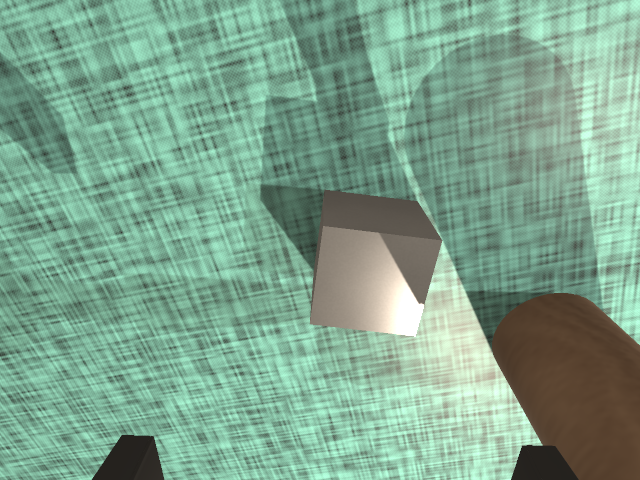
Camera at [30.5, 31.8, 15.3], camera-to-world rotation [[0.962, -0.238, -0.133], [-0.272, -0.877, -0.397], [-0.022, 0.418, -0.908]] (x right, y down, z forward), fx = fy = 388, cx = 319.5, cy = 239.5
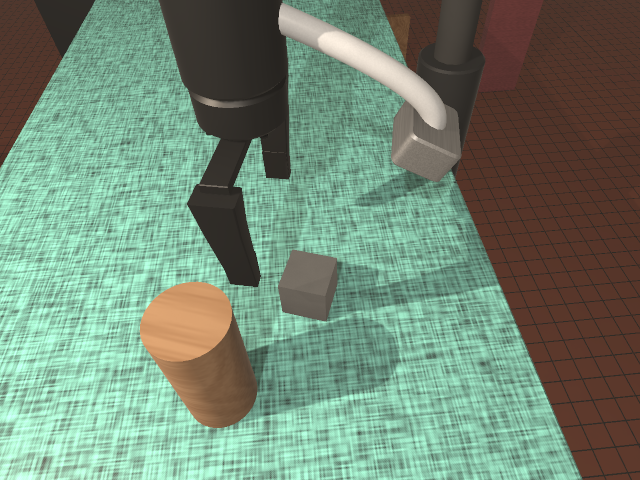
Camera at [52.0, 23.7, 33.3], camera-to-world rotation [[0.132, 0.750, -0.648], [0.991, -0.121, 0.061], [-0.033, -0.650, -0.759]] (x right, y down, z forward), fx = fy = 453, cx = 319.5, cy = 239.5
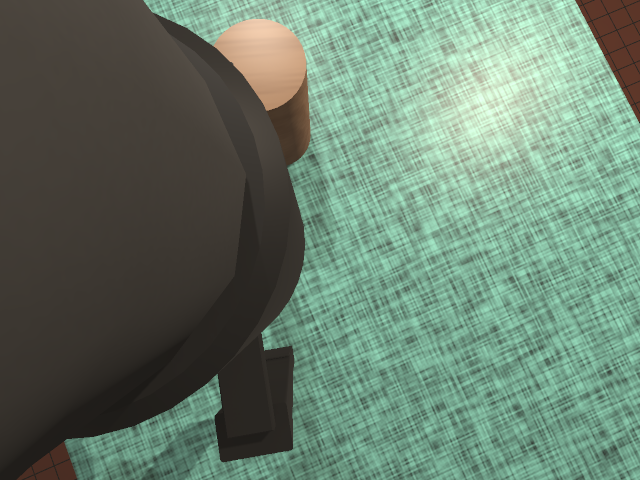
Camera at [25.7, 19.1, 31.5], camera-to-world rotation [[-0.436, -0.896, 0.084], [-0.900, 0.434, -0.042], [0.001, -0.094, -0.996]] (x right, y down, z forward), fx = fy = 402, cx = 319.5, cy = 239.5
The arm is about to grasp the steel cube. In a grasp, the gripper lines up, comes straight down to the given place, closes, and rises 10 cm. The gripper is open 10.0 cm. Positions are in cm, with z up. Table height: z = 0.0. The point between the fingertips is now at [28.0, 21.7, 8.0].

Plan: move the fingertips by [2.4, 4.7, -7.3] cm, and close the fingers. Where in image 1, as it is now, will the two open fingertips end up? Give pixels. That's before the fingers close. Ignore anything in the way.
[235, 202] and [488, 205]

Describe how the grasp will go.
It's held firmly, and lifts cleanly.

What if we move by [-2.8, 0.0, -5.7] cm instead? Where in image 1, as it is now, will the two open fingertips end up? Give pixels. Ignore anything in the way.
[153, 346] and [388, 351]

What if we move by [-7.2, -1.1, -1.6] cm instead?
[9, 470] and [288, 478]

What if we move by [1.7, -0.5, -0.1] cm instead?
[223, 459] and [576, 468]

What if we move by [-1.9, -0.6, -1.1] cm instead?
[129, 449] and [439, 457]

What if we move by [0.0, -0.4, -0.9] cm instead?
[177, 442] and [502, 451]

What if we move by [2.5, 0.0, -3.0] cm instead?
[259, 367] and [550, 373]
